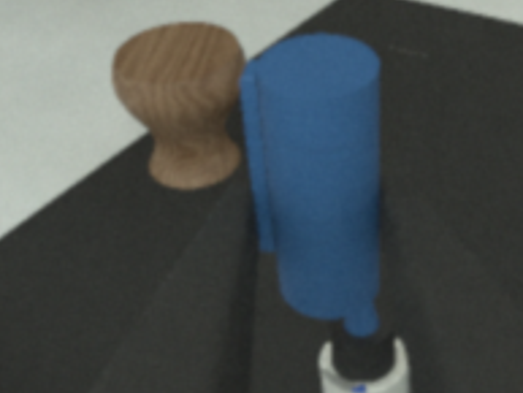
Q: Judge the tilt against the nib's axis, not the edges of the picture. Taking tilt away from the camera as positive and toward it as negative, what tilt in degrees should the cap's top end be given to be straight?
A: +2.0°
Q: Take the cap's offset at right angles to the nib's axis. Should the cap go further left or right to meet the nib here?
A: right
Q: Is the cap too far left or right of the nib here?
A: left
